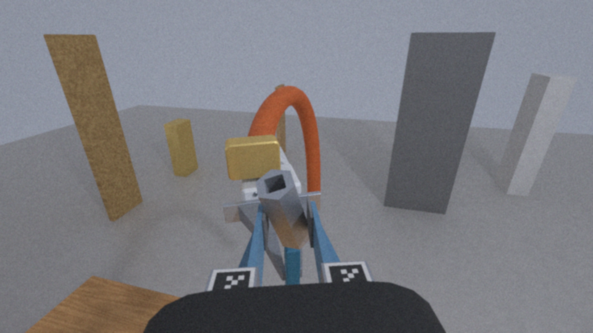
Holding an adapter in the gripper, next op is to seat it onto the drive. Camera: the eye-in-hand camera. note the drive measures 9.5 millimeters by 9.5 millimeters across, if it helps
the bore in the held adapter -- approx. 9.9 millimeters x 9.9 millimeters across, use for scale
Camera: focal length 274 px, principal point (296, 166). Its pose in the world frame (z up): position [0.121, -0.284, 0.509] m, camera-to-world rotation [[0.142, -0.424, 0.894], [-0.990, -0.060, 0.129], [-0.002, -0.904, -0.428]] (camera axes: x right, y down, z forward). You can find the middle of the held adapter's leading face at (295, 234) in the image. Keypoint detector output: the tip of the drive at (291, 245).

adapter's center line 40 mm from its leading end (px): (279, 193)
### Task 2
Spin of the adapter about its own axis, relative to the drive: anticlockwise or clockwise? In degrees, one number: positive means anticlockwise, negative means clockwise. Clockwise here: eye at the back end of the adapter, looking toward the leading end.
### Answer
-1
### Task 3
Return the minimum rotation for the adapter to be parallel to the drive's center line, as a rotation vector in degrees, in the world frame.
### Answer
[10, 17, 1]
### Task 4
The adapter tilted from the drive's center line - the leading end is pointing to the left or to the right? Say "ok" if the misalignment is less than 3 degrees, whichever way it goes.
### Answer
right
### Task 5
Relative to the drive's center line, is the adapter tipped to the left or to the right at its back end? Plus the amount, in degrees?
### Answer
left, 12 degrees
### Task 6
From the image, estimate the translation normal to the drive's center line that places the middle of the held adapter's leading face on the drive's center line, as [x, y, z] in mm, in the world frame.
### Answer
[7.8, 3.7, 0.6]
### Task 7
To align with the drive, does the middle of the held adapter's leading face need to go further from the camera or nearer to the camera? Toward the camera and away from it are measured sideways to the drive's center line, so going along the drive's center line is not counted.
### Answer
further
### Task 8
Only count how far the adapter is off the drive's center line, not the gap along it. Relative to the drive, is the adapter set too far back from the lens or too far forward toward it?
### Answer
Too far forward toward the lens, 8.3 mm.
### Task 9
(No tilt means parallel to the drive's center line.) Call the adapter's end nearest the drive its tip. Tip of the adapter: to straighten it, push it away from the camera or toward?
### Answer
Toward
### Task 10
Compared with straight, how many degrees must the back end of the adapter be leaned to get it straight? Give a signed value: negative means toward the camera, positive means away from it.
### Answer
+15°
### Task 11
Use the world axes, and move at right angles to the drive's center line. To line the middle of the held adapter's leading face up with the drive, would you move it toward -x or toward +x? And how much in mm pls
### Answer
+x, 7.8 mm
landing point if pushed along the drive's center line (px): (295, 255)
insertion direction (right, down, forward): [0.00, 0.87, 0.50]
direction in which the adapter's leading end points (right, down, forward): [0.21, 0.69, 0.69]
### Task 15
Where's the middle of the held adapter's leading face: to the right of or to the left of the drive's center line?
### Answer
right
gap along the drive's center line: 17.6 mm
